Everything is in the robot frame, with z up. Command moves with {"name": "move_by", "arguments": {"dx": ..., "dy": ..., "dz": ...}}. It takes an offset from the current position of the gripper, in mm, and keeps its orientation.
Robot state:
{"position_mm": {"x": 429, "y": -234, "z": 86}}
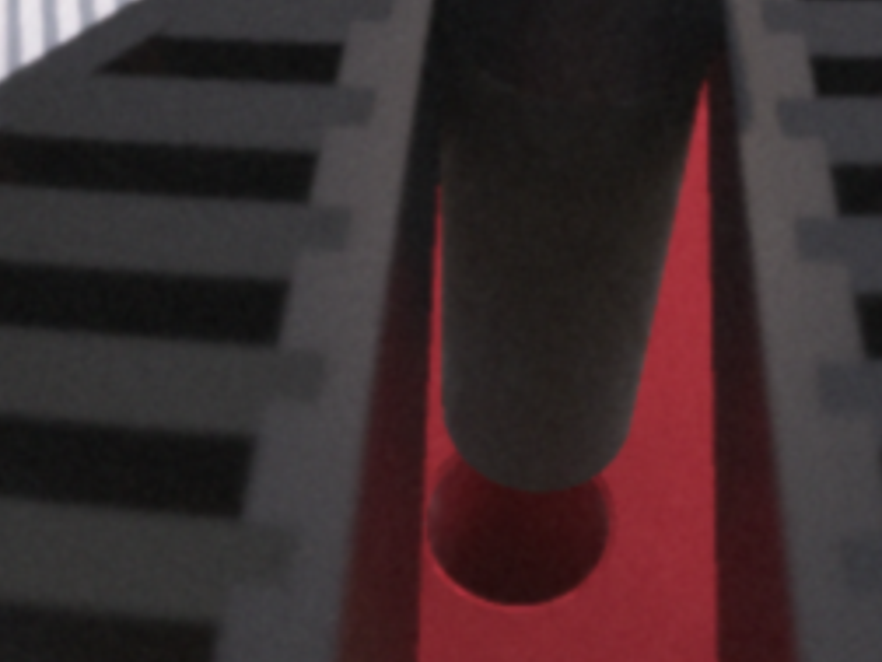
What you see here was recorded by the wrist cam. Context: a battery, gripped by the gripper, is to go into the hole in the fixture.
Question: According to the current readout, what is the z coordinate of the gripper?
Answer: 86
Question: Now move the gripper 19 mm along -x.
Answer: {"name": "move_by", "arguments": {"dx": -19, "dy": 0, "dz": 0}}
